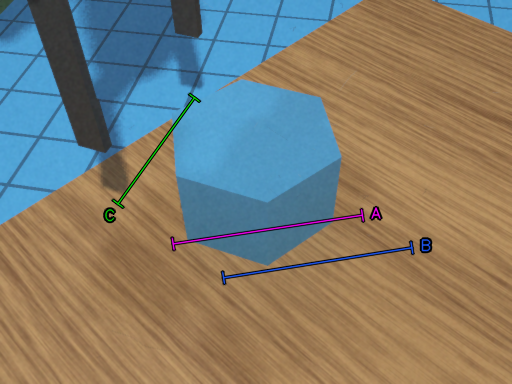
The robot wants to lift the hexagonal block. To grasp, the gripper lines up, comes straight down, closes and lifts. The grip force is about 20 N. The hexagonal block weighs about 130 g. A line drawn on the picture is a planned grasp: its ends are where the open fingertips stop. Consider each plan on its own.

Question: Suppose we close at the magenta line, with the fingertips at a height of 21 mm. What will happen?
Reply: It slips out as the fingers close.

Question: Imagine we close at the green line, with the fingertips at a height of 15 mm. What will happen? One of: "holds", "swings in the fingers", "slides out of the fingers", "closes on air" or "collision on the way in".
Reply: closes on air
